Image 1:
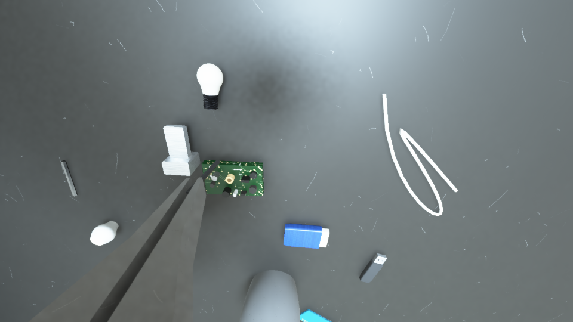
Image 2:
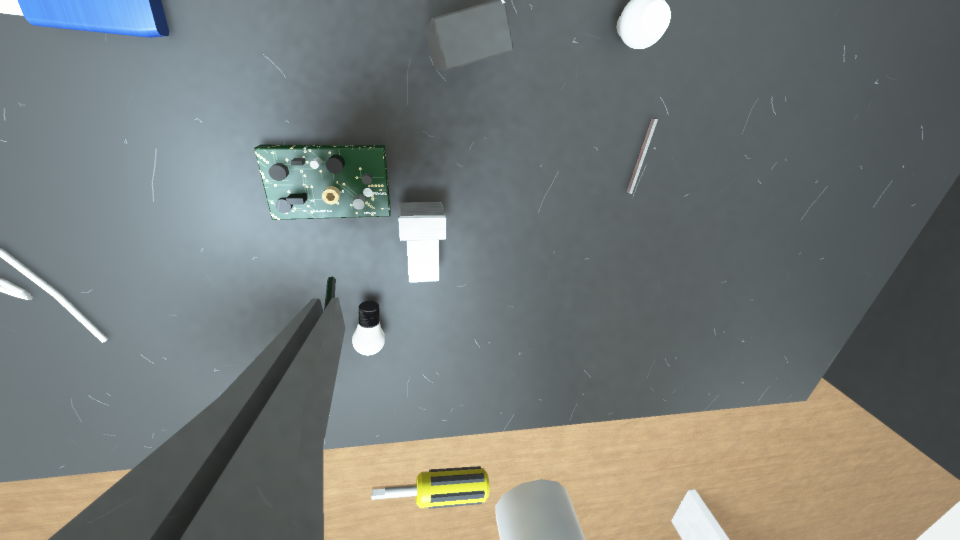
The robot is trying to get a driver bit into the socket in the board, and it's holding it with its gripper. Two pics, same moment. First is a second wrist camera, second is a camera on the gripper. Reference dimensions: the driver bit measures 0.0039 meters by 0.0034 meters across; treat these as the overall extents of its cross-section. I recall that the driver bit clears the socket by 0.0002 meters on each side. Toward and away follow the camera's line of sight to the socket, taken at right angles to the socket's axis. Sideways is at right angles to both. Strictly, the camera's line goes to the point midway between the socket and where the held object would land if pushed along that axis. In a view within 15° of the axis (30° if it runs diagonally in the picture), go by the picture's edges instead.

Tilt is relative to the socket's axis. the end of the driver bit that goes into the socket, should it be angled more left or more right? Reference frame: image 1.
left

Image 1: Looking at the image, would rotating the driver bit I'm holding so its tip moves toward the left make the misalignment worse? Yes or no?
No

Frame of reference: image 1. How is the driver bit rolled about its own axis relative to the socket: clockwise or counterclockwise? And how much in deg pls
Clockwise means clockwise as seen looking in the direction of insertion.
Can't tell exactly from this view: probably between 16 degrees clockwise and 16 degrees counterclockwise. A closer look or another angle would help.

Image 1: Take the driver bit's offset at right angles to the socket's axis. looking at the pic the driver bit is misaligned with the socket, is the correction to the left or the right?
to the right

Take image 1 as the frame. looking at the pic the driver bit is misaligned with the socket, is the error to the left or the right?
to the left

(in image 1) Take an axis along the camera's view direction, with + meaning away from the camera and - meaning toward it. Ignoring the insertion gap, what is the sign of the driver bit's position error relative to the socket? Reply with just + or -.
-

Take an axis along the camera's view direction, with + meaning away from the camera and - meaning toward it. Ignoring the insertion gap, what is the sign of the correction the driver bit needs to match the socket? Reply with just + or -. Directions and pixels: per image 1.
+

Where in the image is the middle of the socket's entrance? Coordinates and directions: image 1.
(229, 180)

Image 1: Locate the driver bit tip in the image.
(218, 161)

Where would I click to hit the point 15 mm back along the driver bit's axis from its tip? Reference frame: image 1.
(209, 171)

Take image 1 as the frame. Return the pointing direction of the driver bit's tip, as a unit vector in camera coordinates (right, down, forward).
[0.14, -0.46, 0.88]

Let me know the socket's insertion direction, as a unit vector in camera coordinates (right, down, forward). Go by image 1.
[0.02, -0.47, 0.88]

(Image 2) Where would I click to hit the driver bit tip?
(331, 279)

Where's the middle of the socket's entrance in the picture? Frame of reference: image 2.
(330, 196)

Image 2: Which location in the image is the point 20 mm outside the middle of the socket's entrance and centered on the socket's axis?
(322, 210)

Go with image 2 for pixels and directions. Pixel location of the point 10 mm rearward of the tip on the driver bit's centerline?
(330, 290)

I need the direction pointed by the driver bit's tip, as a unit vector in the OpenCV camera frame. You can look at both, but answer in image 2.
[-0.31, -0.46, 0.83]

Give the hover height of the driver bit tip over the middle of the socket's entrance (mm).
23.9 mm

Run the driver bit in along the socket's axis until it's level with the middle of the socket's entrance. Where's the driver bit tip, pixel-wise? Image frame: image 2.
(339, 257)

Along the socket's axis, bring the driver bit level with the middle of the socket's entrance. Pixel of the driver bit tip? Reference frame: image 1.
(226, 149)

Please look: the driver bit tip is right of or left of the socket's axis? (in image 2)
right

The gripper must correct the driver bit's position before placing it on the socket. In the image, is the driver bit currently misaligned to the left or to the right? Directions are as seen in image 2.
To the right
